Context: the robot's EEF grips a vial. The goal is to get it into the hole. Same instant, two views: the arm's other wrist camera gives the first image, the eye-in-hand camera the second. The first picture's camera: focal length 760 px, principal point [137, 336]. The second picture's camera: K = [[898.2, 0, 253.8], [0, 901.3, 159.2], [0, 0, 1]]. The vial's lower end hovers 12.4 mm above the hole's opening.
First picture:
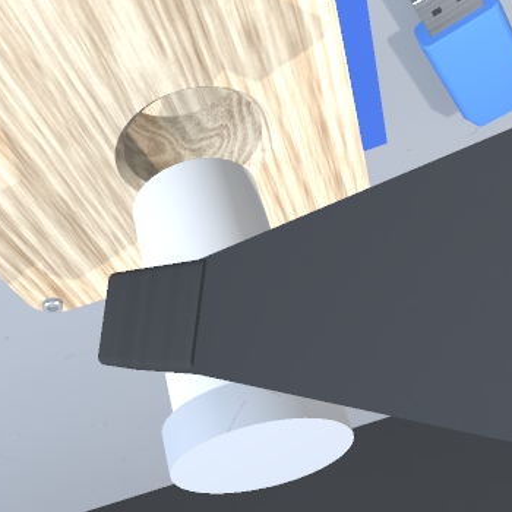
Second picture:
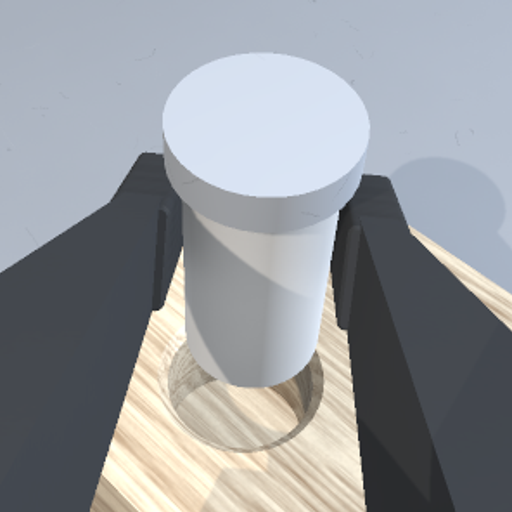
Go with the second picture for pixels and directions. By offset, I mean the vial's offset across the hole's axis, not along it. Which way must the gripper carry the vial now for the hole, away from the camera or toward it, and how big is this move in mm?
Toward the camera, 2 mm.

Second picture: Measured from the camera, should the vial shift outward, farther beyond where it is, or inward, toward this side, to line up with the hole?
Inward

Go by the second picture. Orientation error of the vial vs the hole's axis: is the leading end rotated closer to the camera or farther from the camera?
farther

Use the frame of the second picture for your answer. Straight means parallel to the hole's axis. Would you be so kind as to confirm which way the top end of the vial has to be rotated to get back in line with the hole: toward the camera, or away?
Away

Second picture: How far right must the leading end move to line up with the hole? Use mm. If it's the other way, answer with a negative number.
-1

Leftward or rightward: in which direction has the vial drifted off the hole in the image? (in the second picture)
Rightward

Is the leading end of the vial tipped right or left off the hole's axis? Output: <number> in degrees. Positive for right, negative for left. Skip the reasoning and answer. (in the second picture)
+1

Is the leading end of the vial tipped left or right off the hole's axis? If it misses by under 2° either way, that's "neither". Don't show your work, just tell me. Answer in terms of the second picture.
neither

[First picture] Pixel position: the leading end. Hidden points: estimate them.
[194, 199]

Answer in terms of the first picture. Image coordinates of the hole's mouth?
[194, 149]

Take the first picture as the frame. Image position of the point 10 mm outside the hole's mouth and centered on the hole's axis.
[202, 186]

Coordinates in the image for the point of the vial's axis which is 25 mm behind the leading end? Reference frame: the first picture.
[220, 302]

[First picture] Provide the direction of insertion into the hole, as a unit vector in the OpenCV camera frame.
[-0.13, -0.86, 0.49]

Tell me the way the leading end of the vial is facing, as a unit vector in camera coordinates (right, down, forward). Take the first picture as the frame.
[-0.16, -0.85, 0.51]

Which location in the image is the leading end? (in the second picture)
[251, 331]

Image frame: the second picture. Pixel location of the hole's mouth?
[241, 375]

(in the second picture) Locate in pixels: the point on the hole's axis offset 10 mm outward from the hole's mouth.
[243, 346]

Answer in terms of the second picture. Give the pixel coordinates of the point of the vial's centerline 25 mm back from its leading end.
[257, 250]

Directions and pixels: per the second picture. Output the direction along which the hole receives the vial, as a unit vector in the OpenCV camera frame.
[-0.06, 0.71, 0.70]

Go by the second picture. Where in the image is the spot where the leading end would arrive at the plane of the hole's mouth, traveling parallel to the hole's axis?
[248, 367]

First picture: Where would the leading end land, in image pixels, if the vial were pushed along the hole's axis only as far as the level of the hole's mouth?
[184, 153]

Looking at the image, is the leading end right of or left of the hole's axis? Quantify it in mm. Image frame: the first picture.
2 mm left
